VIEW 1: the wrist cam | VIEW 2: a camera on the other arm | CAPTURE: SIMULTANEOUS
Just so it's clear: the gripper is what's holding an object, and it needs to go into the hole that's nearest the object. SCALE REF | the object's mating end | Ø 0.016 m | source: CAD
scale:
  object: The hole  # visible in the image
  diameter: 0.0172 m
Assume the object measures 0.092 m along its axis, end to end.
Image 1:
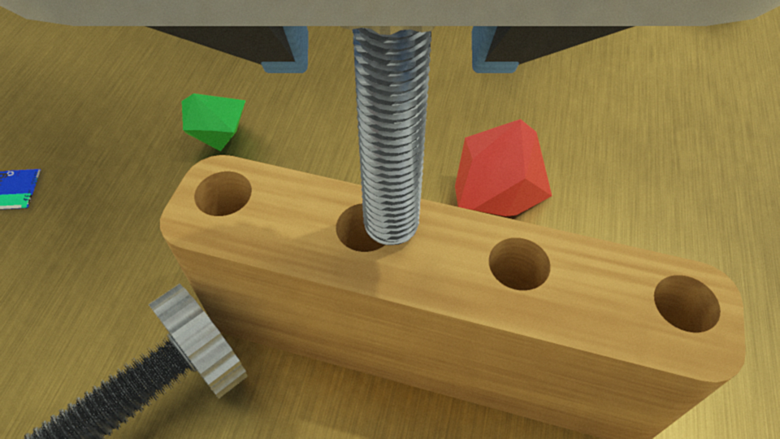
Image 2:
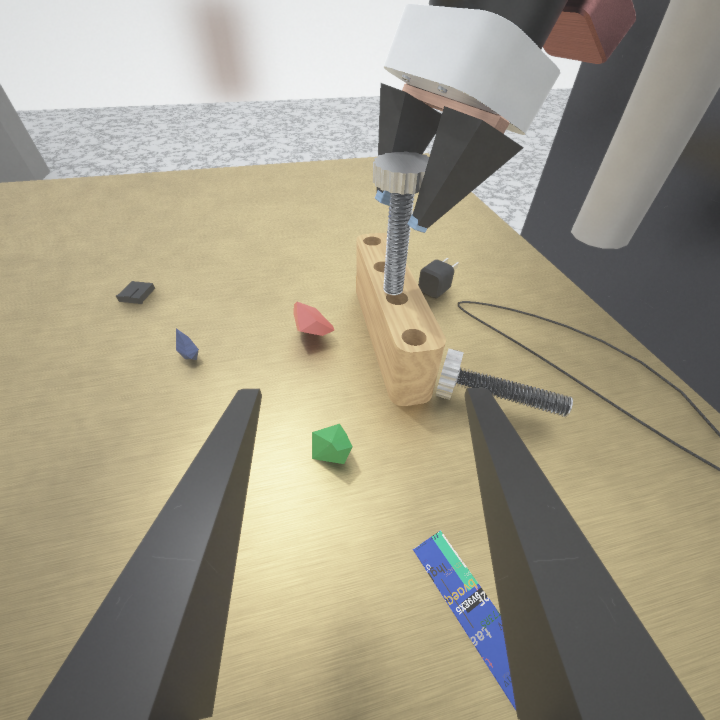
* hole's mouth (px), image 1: x=365, y=226
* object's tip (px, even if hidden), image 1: x=391, y=223
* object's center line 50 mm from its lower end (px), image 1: x=391, y=93
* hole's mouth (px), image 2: x=397, y=298
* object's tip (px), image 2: x=393, y=289
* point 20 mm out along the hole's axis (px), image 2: x=399, y=275
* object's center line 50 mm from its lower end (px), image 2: x=398, y=228
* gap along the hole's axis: 3 mm
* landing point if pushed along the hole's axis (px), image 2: x=392, y=292
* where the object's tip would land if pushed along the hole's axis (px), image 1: x=391, y=228
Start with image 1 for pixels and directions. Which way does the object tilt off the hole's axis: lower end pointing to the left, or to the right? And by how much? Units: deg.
0°
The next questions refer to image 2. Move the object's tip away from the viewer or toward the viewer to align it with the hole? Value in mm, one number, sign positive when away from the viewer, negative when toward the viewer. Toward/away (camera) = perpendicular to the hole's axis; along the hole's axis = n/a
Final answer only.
-7
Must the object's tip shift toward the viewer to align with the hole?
yes
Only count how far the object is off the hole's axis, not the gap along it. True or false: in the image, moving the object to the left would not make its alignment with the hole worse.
False
